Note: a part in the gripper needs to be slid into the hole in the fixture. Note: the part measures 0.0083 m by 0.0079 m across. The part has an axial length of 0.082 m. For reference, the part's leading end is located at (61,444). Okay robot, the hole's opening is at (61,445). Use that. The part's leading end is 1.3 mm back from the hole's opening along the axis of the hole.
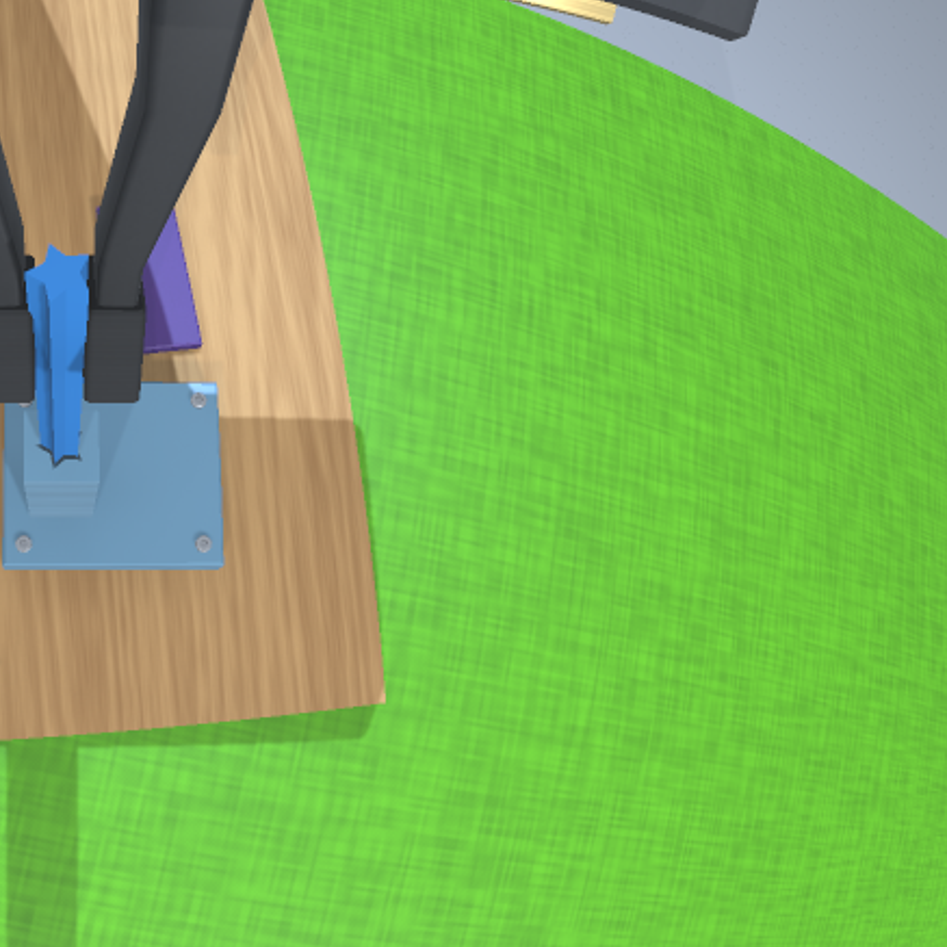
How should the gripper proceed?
It's lined up and straight, so push it straight in.
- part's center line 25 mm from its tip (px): (60,409)
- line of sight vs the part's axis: 15 degrees
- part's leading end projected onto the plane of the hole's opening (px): (61,445)
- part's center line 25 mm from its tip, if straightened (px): (61,409)
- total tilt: 0 degrees
